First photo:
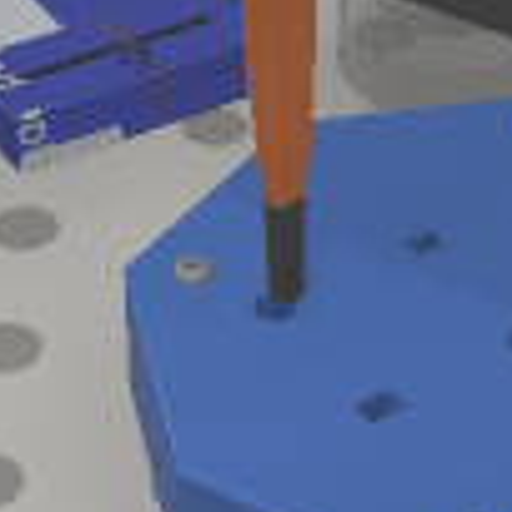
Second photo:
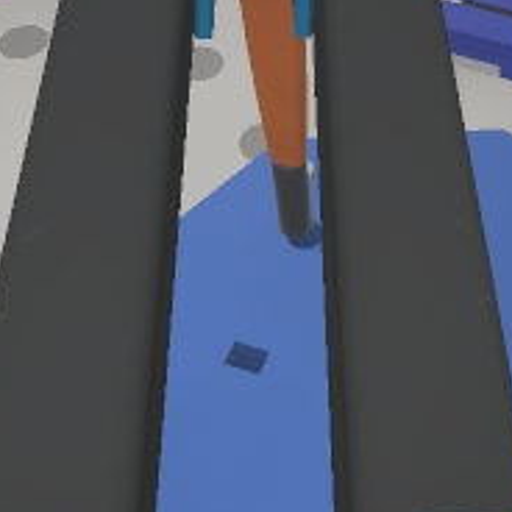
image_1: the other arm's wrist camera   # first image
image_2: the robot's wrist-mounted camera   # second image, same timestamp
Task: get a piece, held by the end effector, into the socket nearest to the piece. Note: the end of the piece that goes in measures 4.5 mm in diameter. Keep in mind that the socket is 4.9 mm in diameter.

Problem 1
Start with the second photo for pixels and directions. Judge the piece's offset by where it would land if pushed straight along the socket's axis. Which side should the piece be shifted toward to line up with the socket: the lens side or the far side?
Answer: the far side
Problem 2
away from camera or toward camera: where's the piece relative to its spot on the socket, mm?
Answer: toward camera, 2.2 mm
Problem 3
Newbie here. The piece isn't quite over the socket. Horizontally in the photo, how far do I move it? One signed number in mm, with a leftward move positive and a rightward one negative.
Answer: -1.1 mm
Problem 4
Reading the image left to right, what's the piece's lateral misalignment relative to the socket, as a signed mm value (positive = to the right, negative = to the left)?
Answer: -1.1 mm
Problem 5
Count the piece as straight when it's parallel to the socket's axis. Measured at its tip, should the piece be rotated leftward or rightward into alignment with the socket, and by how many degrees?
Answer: Leftward, 4°
